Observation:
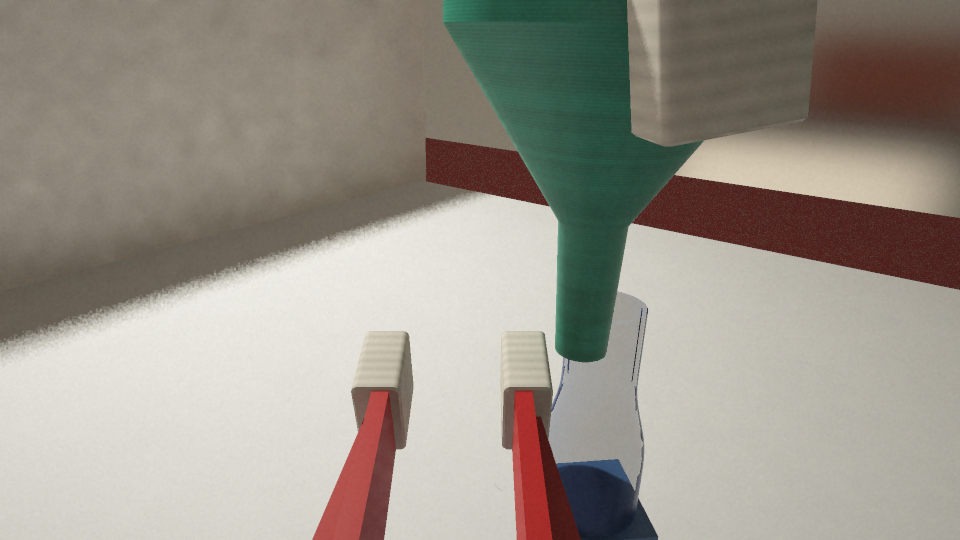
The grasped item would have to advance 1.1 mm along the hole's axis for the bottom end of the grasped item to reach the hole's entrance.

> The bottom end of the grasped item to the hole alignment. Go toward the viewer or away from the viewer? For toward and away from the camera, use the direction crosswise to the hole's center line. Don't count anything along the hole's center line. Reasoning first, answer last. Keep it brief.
Lower end at (580, 349), hole at (607, 305)
Gap along the axis ≈ 1.1 mm
Pushed straight in, it lands at (580, 353)
Its miss has a component of 50.5 px toward the viewer
Scale that way ≈ 1.78 px/mm
Offset = 50.5 / 1.78 = 28.4 mm
=> Away
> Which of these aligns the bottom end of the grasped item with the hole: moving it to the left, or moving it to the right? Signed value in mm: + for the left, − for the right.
-5.5
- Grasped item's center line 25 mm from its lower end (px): (590, 247)
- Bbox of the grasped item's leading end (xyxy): [555, 336, 606, 362]
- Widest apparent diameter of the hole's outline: 70 px
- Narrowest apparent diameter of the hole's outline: 28 px
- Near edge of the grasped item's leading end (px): (578, 361)
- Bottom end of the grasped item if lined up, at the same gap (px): (608, 301)
